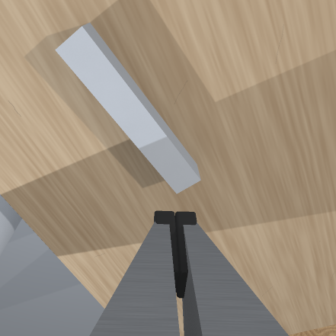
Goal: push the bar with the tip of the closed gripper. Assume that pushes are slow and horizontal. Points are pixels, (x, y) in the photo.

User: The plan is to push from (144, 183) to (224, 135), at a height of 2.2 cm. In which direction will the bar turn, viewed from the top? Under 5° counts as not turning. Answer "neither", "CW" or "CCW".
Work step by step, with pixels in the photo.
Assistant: In the photo, it goes mostly right.
The center of mass is at (137, 116). Projected to the push's height, it's at (136, 120).
The push's line passes below the center of mass.
Pushing right, below the center of mass, turns it counterclockwise.
Answer: CCW
